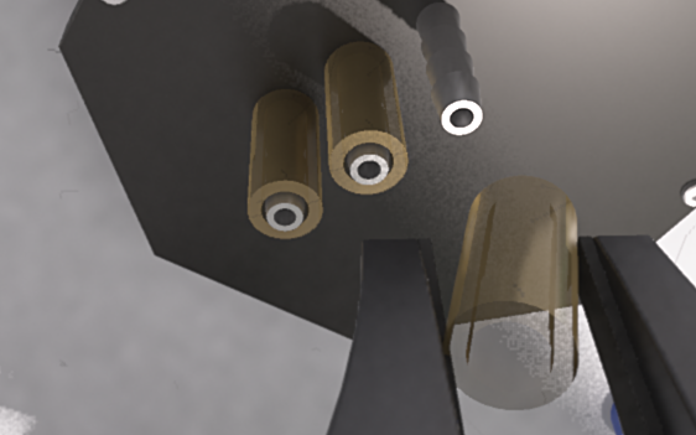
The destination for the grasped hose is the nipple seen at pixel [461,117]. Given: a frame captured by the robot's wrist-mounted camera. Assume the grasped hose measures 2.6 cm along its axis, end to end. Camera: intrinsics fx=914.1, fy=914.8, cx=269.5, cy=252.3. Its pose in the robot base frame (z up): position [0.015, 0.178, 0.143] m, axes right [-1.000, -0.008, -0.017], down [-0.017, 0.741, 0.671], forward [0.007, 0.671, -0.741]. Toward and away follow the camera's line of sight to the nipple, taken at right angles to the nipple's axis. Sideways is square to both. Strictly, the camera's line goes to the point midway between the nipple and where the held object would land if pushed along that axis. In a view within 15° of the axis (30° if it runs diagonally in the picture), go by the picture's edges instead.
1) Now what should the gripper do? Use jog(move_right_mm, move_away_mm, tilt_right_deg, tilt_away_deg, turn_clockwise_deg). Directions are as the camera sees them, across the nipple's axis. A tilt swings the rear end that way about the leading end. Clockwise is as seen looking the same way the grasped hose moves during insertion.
jog(-3.7, 5.1, 10, 16, 0)
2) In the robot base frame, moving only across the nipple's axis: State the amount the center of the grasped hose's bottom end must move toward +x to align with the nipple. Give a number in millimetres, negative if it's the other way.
2
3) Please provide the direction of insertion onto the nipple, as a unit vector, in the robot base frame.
[0.00, 0.00, -1.00]
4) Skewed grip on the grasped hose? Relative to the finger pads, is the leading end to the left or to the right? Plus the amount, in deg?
14° right
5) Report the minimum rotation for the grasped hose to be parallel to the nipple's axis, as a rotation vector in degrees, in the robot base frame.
[-11, -15, 0]
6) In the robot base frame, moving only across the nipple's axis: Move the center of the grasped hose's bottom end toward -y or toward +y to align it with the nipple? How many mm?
6 mm +y
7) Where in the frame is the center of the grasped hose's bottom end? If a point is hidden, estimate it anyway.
(521, 222)
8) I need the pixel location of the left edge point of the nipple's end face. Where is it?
(442, 123)
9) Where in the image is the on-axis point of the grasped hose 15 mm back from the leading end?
(515, 293)
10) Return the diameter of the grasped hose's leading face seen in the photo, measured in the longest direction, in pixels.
108
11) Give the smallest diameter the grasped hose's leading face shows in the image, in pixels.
93
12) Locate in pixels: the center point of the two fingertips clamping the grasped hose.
(501, 252)
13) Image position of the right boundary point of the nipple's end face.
(481, 112)
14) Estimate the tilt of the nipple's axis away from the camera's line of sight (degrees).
35
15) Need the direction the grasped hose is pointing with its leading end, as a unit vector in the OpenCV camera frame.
[0.27, -0.49, 0.83]
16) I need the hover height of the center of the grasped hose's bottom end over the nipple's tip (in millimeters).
30
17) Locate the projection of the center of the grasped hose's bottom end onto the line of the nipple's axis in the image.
(497, 262)
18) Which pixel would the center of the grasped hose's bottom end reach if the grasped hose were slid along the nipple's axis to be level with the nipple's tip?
(480, 80)
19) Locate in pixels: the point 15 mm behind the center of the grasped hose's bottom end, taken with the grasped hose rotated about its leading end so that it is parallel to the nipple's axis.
(550, 320)
